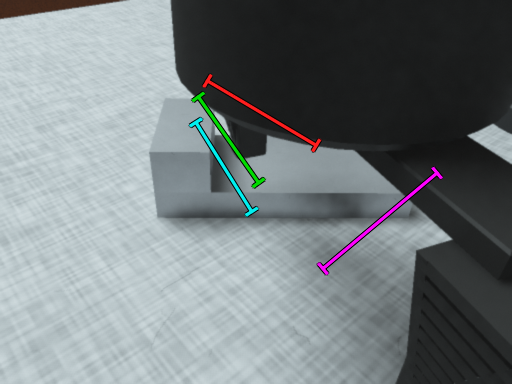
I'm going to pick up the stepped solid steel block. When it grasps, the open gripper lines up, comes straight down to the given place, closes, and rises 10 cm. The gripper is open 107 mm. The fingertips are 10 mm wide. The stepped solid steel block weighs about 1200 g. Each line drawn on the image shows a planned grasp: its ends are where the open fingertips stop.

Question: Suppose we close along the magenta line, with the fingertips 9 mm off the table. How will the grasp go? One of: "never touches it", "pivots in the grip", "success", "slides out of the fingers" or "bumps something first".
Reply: slides out of the fingers
